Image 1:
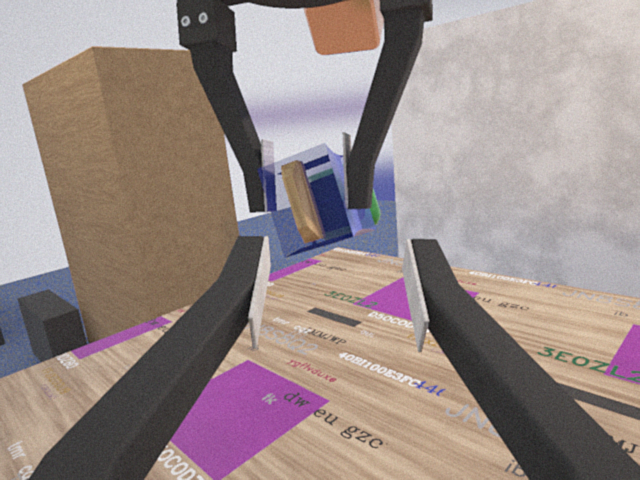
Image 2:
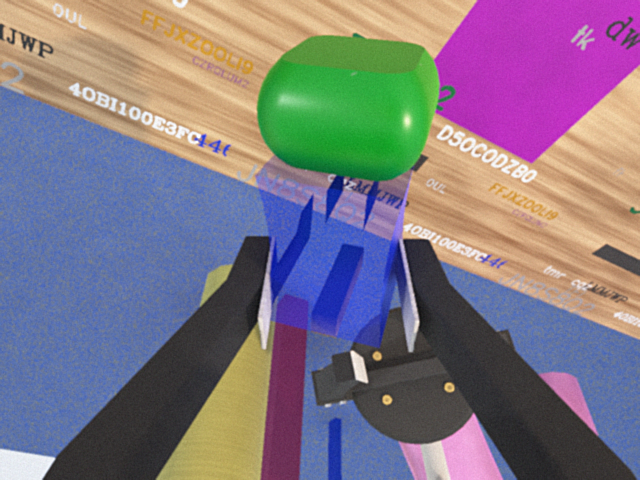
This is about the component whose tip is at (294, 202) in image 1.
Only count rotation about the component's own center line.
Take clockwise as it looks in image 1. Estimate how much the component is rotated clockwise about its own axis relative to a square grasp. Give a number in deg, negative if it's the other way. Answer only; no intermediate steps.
-16
